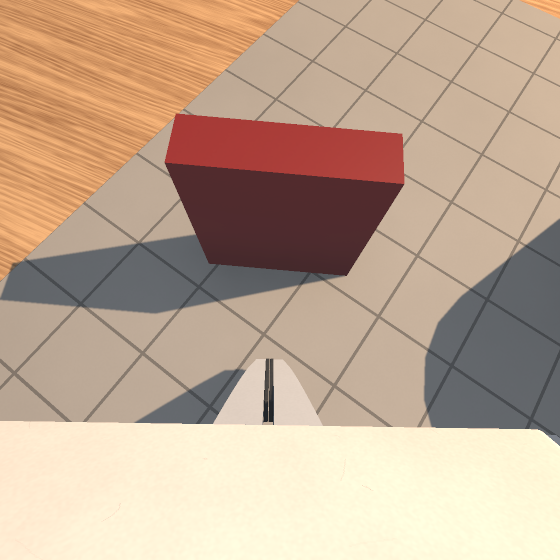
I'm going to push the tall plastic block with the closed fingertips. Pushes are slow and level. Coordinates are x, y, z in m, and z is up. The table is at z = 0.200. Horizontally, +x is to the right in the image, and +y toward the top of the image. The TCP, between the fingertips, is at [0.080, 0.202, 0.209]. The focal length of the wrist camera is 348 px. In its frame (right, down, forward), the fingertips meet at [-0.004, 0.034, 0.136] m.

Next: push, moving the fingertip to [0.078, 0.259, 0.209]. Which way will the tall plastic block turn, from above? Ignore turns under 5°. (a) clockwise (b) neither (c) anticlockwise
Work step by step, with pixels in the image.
The push goes from [269, 367] to [265, 235].
In the image, it goes mostly up.
The center of mass is at [282, 214]. Projected to the push's height, it's at [279, 245].
The push's line passes left of the center of mass.
Pushing up, left of the center of mass, turns it clockwise.
Answer: a
